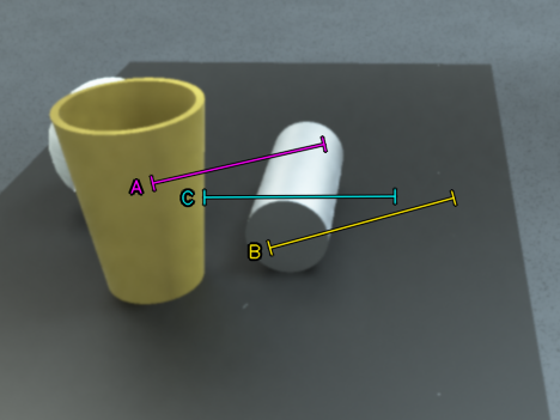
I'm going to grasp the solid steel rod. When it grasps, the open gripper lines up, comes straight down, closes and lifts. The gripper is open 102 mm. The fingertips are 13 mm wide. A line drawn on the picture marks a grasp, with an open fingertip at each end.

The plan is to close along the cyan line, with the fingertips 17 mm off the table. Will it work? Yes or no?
Yes
